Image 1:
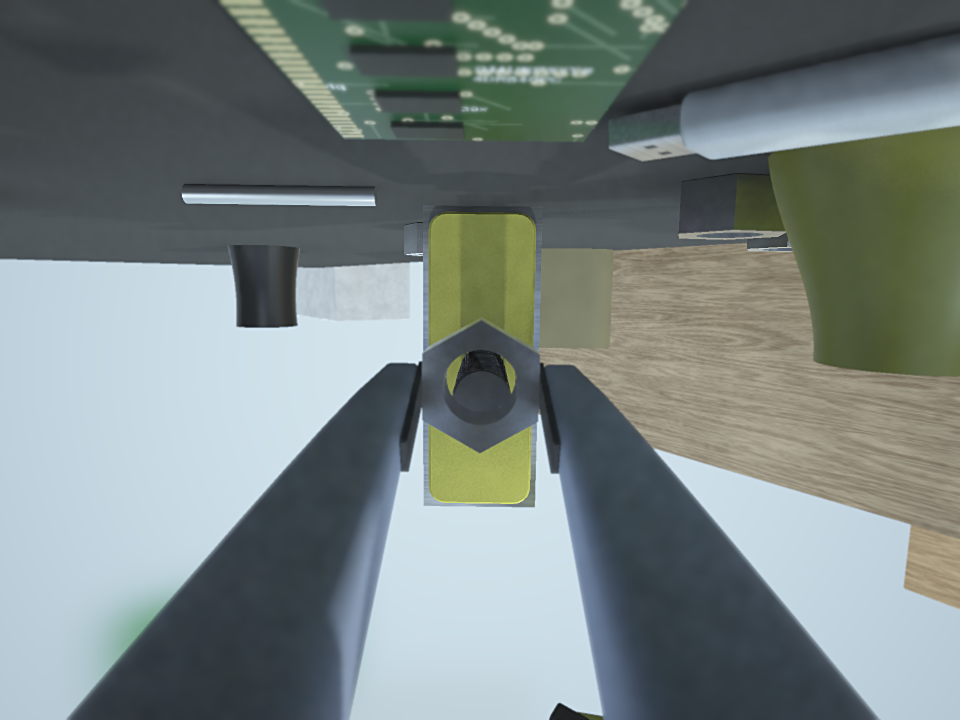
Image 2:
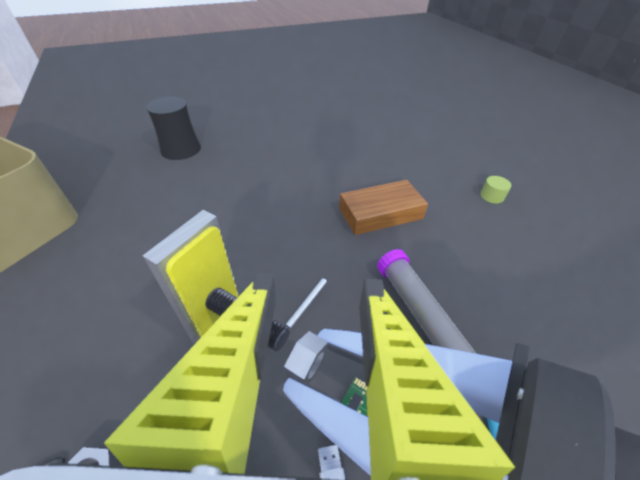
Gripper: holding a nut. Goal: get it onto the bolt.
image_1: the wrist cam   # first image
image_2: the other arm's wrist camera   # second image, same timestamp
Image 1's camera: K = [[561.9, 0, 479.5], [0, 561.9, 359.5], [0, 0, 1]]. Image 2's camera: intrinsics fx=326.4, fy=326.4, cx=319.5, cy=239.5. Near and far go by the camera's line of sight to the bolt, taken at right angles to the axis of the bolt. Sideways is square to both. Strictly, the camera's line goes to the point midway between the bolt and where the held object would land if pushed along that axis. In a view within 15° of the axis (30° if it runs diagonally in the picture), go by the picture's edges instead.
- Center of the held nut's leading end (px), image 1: x=481, y=377
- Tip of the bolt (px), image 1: x=481, y=398
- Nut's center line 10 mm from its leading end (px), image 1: x=480, y=385
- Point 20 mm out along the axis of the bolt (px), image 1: x=481, y=416
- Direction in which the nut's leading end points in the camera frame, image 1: [0.01, -0.13, 0.99]
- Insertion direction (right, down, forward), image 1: [0.01, -0.13, 0.99]
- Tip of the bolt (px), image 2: x=282, y=340
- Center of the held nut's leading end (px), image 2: x=297, y=353
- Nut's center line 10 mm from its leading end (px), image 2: x=311, y=362
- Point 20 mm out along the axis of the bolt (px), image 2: x=311, y=357
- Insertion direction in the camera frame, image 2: [-0.85, -0.39, 0.35]
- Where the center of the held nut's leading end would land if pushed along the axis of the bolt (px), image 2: x=283, y=345
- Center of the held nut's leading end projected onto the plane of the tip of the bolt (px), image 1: x=481, y=371
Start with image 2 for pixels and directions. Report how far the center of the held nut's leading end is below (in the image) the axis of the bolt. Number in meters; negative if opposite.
+0.002
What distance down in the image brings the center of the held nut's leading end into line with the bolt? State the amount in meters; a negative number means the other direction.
-0.002
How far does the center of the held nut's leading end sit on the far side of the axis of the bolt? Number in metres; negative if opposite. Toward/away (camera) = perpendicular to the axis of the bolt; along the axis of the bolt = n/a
+0.007
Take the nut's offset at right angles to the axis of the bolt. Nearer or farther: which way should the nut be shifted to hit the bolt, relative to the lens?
Nearer
